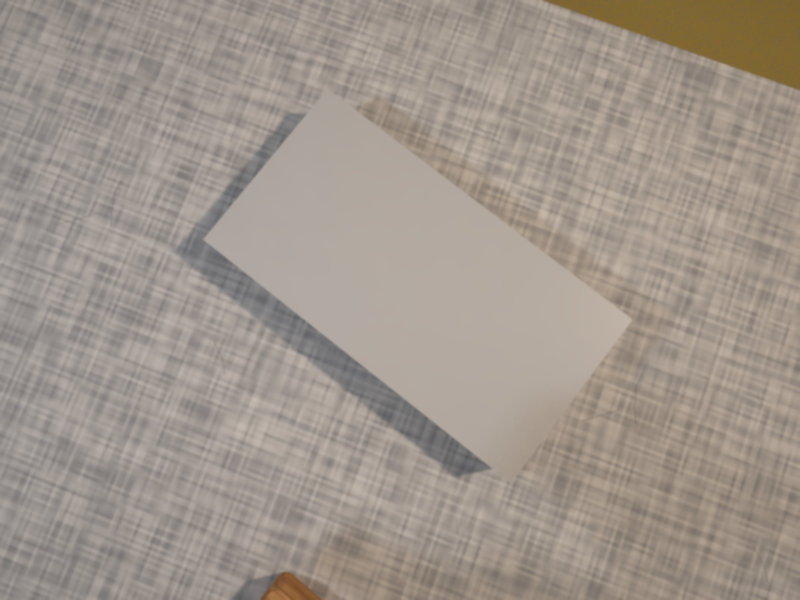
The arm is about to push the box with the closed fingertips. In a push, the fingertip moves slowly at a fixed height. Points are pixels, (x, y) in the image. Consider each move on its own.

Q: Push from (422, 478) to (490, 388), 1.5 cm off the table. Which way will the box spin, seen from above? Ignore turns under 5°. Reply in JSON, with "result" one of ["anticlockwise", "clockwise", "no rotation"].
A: {"result": "anticlockwise"}

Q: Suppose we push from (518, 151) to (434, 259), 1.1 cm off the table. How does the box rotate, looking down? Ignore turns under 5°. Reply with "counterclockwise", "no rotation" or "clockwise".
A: no rotation

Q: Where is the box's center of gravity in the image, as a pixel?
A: (415, 282)

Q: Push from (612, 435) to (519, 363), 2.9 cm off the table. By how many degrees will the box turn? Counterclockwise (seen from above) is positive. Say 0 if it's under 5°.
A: 0

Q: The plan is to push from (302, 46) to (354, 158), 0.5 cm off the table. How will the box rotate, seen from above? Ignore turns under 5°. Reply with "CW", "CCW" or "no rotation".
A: no rotation

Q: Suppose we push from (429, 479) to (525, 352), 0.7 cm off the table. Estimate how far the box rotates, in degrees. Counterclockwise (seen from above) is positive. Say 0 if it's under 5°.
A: 27

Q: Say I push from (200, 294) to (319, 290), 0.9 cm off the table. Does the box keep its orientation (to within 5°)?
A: No

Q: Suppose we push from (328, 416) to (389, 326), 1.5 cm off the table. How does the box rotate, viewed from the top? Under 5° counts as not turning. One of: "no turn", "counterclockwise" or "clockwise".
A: no turn
